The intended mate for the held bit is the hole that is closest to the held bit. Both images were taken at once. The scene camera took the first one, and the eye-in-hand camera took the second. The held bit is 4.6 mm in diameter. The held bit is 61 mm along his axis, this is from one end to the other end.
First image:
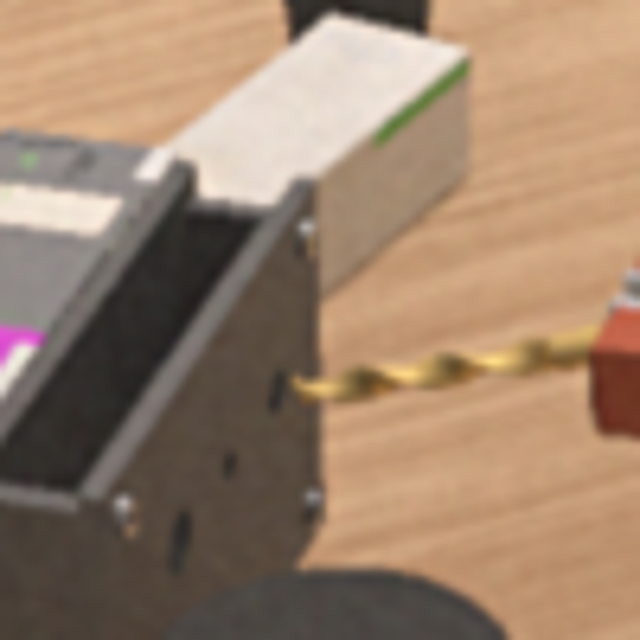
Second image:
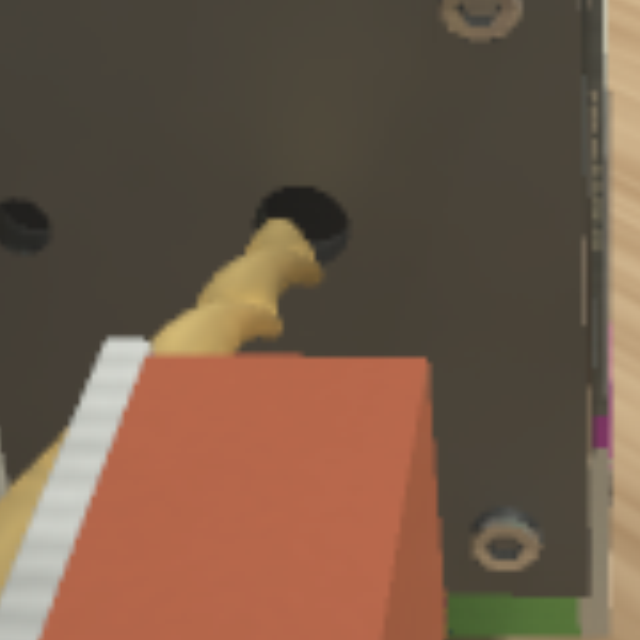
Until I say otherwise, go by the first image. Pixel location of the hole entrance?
(277, 391)
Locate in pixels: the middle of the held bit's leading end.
(302, 393)
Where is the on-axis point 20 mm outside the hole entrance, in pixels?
(434, 414)
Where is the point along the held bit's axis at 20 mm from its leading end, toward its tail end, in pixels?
(450, 369)
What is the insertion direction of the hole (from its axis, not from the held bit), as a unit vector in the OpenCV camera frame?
[-0.93, -0.17, 0.34]
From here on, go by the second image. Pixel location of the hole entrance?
(301, 227)
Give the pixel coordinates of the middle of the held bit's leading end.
(293, 251)
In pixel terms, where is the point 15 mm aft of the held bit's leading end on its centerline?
(236, 318)
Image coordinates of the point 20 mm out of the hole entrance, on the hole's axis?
(246, 431)
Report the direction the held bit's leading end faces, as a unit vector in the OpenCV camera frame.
[0.03, -0.21, 0.98]
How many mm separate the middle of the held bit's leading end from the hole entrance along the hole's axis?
3.3 mm
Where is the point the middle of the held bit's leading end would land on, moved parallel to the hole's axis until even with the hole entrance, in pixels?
(301, 222)
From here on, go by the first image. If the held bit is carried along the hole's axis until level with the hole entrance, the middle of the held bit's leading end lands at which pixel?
(277, 389)
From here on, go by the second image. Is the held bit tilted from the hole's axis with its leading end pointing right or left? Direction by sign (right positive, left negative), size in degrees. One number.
7
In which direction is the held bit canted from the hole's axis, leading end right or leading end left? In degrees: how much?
7° right
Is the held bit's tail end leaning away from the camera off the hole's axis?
no
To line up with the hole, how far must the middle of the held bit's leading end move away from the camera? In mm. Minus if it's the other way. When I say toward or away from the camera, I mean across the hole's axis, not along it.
0.3
